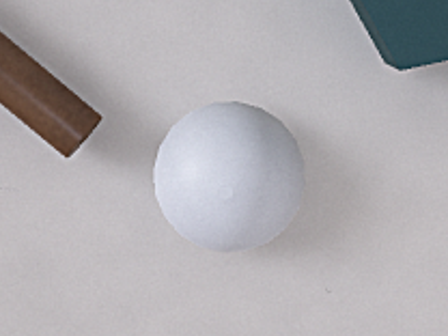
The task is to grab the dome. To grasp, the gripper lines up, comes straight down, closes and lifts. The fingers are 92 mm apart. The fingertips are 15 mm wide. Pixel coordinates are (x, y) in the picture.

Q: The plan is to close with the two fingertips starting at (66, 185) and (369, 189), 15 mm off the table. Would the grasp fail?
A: Yes
